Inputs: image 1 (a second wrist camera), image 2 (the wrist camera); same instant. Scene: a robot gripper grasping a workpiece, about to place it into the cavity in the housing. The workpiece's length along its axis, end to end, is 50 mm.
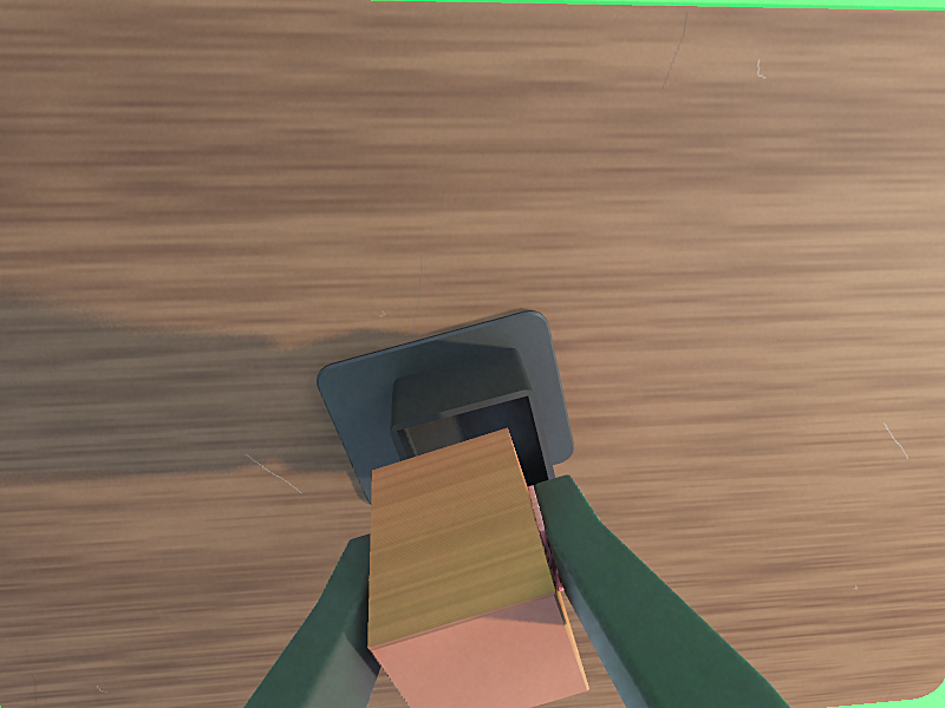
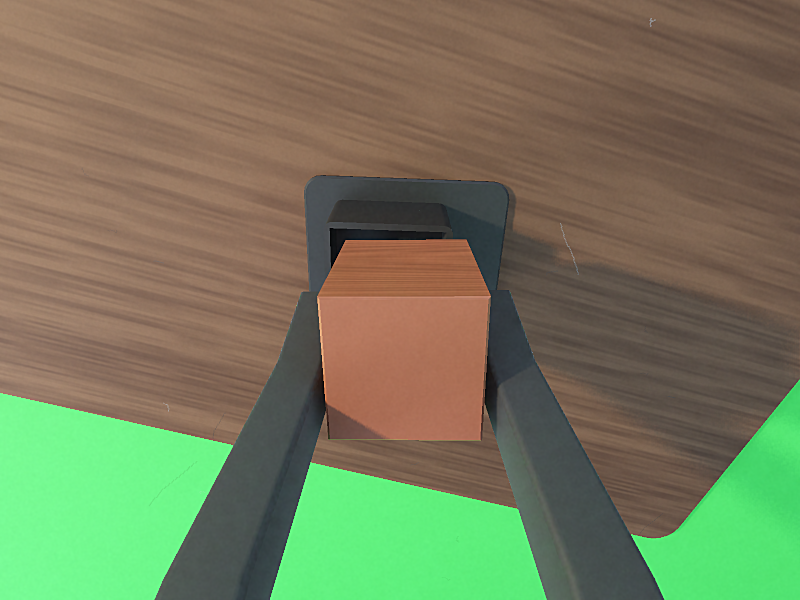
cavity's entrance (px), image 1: (478, 465)
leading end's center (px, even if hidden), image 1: (459, 495)
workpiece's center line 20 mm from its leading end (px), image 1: (469, 554)
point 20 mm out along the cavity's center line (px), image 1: (486, 513)
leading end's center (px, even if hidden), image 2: (406, 295)
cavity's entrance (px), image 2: (386, 283)
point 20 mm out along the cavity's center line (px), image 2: (384, 311)
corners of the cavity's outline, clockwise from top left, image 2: (329, 228), (446, 232), (438, 333), (332, 329)
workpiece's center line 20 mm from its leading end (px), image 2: (405, 320)
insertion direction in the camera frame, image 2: [0.01, -0.45, 0.89]
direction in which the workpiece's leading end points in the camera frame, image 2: [0.02, -0.36, 0.93]
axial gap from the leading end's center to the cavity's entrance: 10.0 mm
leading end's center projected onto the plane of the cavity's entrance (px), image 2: (406, 282)
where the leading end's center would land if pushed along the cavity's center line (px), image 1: (457, 472)

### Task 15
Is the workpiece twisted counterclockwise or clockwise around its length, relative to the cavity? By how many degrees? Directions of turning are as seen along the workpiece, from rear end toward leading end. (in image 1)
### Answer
3 deg counterclockwise

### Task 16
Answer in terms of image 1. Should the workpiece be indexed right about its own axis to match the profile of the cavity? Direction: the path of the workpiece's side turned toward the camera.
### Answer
yes

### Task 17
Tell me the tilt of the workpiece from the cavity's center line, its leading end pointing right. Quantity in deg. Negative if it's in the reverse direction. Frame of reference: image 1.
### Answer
-2

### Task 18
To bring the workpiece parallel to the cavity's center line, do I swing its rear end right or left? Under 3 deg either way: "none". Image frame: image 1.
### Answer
none

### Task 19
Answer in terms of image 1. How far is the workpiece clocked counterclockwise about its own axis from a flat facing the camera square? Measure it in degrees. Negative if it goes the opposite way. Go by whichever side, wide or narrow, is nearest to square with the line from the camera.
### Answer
+11

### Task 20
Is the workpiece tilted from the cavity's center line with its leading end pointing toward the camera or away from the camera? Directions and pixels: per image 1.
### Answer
toward

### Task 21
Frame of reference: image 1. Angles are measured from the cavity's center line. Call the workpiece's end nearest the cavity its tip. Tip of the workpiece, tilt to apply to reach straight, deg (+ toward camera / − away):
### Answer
-5°

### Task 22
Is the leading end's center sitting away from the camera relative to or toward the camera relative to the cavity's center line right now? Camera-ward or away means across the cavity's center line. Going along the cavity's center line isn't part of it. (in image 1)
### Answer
away

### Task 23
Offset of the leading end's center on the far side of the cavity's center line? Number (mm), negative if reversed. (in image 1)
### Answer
+1.4

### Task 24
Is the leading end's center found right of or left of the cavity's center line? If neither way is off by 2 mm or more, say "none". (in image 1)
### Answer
left

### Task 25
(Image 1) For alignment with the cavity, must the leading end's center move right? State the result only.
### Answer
yes
